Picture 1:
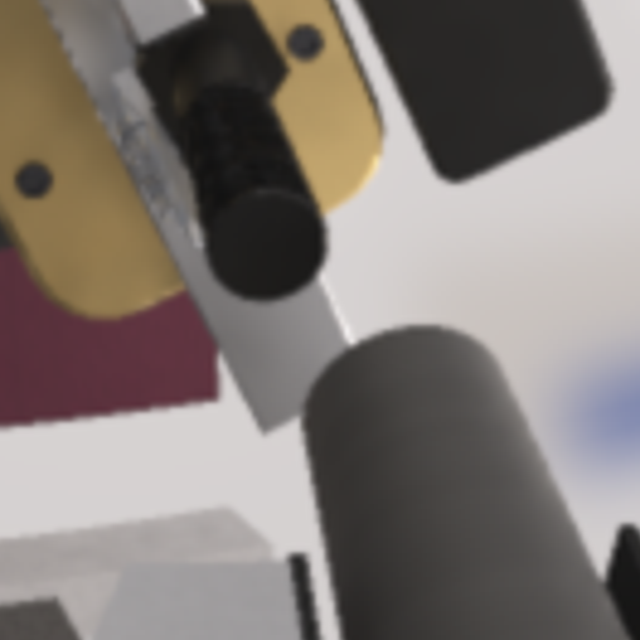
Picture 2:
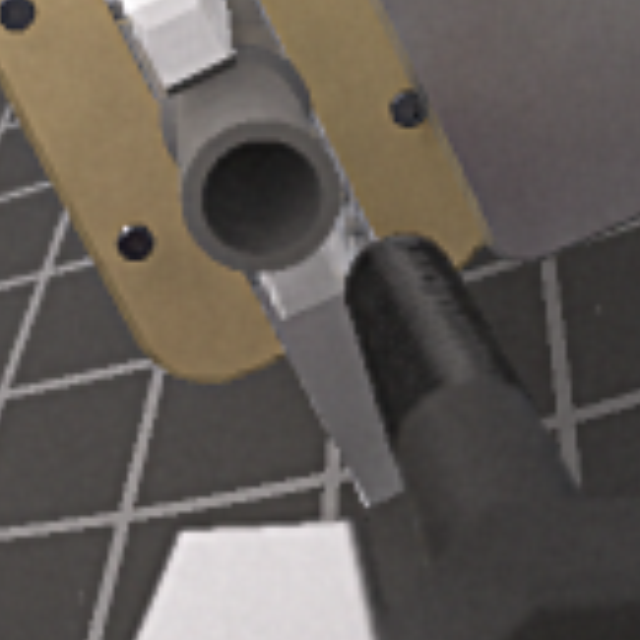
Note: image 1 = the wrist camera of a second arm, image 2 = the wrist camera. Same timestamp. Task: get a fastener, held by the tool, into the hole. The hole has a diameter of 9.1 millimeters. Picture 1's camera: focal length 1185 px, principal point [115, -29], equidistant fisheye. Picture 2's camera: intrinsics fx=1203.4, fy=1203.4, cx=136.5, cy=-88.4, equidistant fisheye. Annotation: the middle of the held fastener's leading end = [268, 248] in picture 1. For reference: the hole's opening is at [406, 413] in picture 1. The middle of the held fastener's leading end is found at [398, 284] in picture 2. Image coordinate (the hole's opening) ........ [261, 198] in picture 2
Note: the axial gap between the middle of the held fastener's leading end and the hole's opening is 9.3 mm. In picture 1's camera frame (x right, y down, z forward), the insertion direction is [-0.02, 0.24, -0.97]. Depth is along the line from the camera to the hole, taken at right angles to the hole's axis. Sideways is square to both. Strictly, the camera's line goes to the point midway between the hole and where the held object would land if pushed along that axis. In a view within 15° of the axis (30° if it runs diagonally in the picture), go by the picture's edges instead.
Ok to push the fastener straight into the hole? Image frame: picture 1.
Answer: Not yet. Swing the fastener's tail end 2.6° right, pivoting on its leading end. Move the fastener 5.2 mm right and 8.0 mm away from the camera. Then slide it straight in.
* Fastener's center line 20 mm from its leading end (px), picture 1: [233, 138]
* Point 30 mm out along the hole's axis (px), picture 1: [332, 195]
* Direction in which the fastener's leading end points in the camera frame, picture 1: [0.01, 0.21, -0.98]
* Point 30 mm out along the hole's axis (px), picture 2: [309, 355]
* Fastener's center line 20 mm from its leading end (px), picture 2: [460, 424]
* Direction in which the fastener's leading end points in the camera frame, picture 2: [0.04, -0.09, 1.00]
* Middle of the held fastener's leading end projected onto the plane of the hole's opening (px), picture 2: [375, 243]
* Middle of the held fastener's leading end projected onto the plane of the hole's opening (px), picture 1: [284, 327]
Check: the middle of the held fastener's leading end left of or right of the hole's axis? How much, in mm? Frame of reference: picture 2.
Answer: 6.4 mm right
